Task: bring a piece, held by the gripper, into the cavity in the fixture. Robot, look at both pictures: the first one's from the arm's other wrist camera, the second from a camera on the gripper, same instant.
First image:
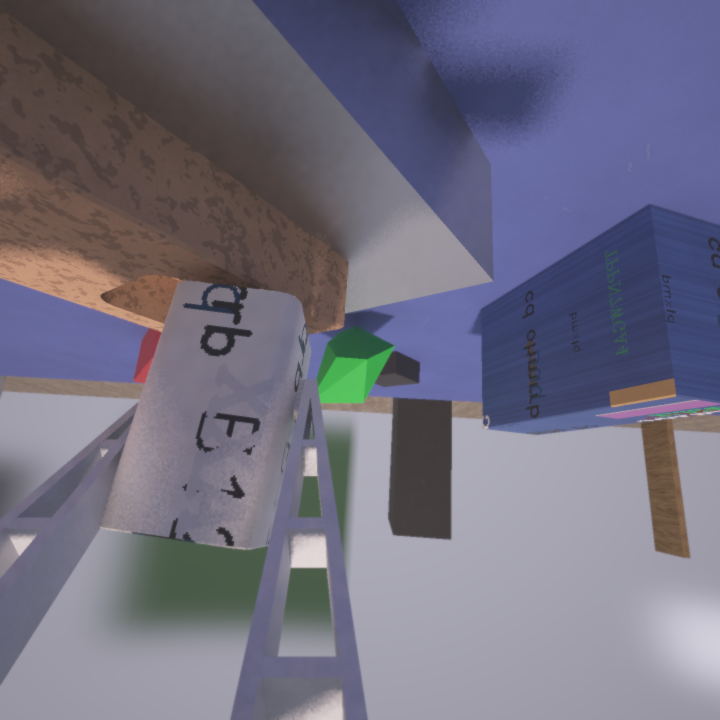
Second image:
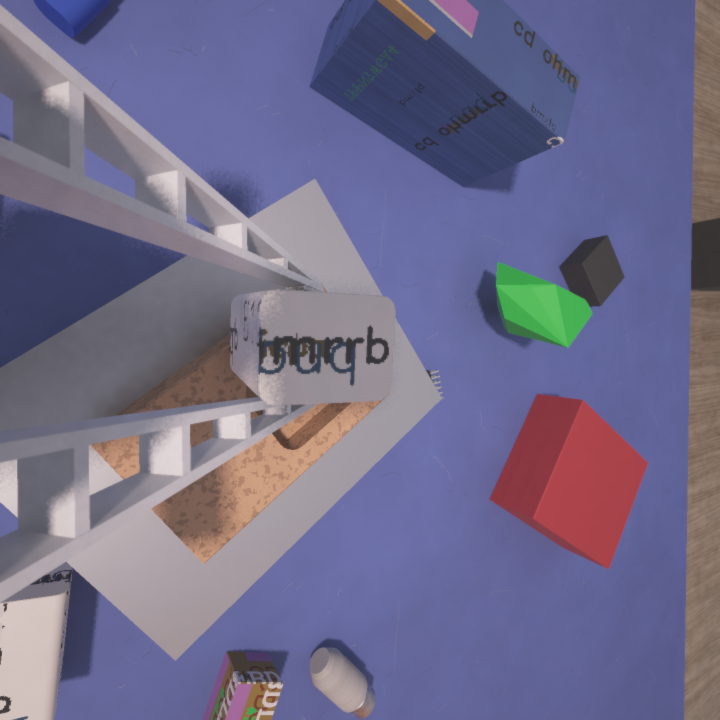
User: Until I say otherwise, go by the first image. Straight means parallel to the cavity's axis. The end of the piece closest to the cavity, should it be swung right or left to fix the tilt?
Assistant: It should be swung left.
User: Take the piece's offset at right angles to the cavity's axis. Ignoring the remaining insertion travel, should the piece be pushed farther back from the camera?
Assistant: Yes.
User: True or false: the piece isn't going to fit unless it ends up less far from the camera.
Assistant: False
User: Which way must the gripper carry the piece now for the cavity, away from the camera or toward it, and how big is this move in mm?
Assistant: Away from the camera, 18 mm.
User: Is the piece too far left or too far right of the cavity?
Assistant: right
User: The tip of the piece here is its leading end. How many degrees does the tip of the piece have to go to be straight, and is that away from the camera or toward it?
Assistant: 4°, toward the camera
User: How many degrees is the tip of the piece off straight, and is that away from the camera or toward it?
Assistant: 4°, away from the camera
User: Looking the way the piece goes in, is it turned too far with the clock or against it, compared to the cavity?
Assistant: With it
